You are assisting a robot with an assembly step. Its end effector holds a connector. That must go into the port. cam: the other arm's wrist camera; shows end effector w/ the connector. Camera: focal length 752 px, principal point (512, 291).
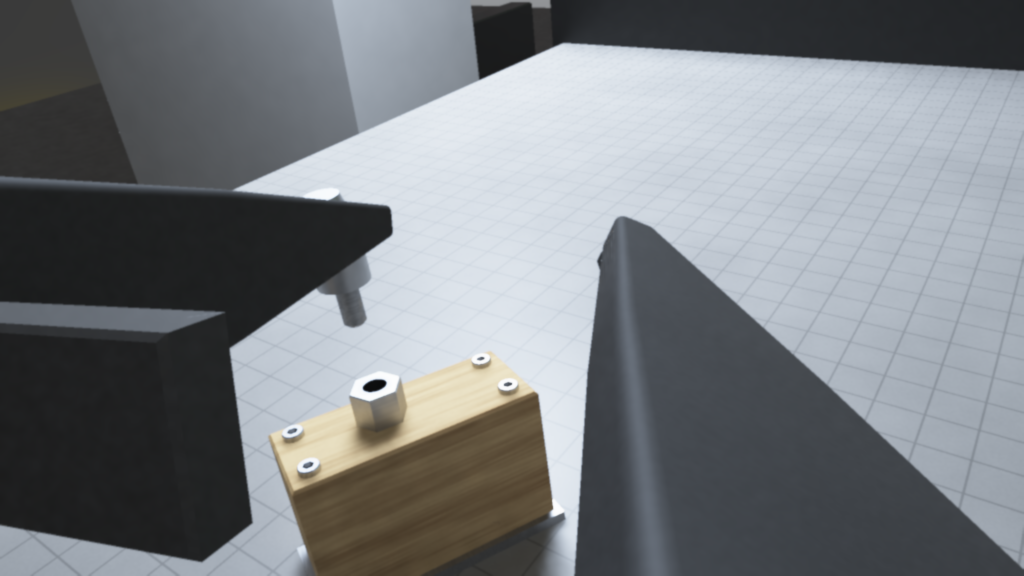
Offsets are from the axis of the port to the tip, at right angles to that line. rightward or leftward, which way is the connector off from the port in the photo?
leftward
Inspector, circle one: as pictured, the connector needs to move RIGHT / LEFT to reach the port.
Right
